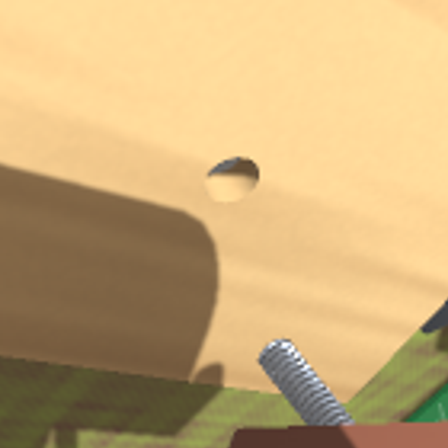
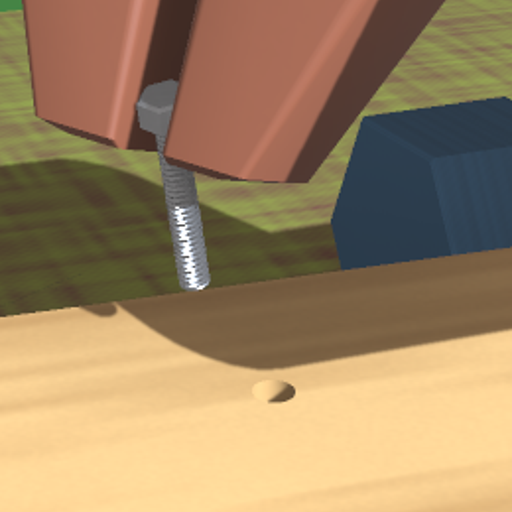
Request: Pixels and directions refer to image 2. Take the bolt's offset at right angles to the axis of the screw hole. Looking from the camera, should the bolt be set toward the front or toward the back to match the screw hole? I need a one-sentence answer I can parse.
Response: It should be set toward the front.
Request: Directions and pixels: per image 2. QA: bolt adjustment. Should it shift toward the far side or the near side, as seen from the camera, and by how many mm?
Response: Near side, 5.3 mm
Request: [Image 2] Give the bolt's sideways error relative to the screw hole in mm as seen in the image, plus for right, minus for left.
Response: -7.6 mm
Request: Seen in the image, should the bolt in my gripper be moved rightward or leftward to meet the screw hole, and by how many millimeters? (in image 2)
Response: Rightward, 7.6 mm
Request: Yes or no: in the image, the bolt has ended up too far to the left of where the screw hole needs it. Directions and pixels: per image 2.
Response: Yes
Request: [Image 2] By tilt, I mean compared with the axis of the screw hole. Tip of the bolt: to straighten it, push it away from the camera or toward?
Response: Toward
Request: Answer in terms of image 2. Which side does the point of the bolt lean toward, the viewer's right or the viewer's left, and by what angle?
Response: The viewer's right, 8°
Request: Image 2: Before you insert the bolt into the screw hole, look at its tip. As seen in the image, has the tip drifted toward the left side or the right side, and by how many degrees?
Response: The right side, 8 degrees
